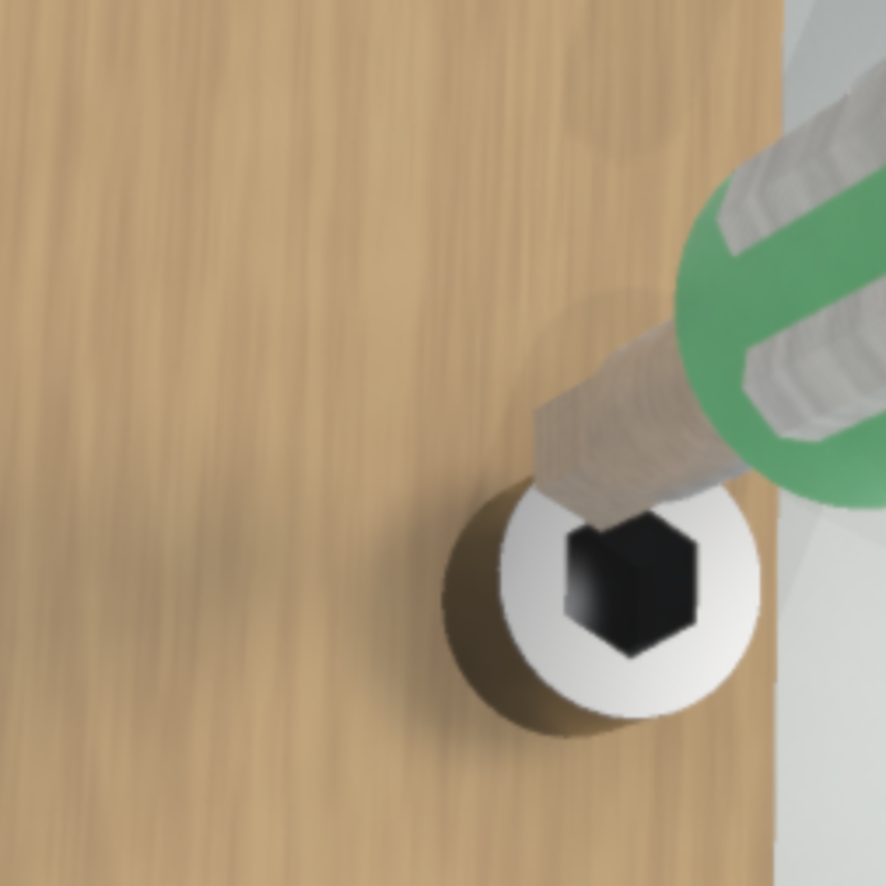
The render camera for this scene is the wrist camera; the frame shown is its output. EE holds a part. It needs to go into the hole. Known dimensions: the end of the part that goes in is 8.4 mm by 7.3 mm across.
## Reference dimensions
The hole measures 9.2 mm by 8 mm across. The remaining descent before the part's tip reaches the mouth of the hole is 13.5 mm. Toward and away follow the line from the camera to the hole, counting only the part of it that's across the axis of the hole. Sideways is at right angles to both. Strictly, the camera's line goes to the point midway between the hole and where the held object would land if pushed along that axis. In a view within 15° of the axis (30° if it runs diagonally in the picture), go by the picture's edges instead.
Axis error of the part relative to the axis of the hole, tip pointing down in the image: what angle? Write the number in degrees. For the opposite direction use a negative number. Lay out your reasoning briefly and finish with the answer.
Tip at (596, 453)
30 mm back along its center line: (813, 341)
If it were straight, that would be at (813, 341)
The difference has a component of 0.0 px down in the image
At about 21.87 px/mm, that's 0.0 / 21.87 = 0.0 mm
Its back end leans asin(0.0 / 30) = 0° that way
Answer: 0
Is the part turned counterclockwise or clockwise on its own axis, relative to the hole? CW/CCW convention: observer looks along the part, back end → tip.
counterclockwise
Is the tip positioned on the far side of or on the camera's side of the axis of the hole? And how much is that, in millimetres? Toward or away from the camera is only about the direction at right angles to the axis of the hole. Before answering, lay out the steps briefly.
Tip at (596, 453), hole at (632, 578)
Gap along the axis ≈ 13.5 mm
Pushed straight in, it lands at (517, 494)
Its miss has a component of 70.1 px towards the camera
Scale that way ≈ 16.67 px/mm
Offset = 70.1 / 16.67 = 4.2 mm
Answer: 4.2 mm to the camera's side
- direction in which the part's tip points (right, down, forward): [-0.40, 0.26, 0.88]
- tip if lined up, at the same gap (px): (718, 542)
